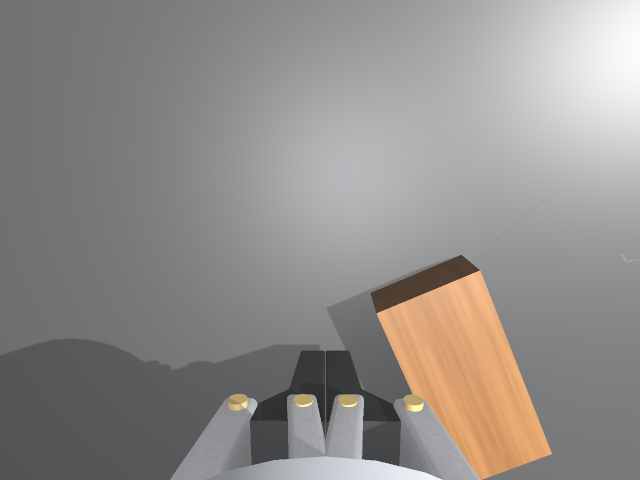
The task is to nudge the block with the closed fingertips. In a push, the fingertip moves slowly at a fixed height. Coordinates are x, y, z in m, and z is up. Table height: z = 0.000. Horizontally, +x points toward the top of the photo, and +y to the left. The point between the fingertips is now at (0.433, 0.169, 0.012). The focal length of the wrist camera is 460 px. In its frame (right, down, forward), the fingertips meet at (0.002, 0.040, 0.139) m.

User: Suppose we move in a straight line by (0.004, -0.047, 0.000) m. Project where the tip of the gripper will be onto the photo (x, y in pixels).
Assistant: (481, 361)

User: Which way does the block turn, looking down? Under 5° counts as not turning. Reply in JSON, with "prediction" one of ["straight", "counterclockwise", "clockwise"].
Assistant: {"prediction": "clockwise"}

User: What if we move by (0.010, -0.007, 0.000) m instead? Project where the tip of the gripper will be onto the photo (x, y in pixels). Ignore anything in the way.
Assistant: (348, 342)

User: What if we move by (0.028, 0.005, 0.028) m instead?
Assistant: (304, 321)

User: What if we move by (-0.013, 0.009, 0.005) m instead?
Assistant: (296, 422)

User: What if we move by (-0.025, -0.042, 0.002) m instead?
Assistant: (460, 450)
